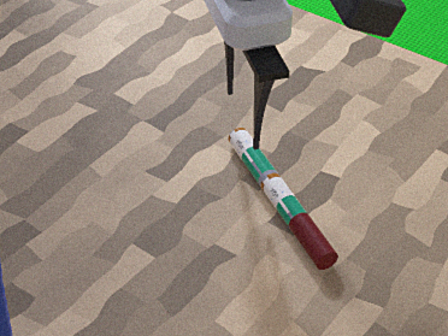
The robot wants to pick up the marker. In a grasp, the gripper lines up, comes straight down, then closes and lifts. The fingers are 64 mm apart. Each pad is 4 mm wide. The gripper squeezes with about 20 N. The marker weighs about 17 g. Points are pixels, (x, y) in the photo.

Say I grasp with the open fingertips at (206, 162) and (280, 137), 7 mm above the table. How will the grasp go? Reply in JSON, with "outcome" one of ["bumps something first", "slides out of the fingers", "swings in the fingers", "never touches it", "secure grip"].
{"outcome": "secure grip"}
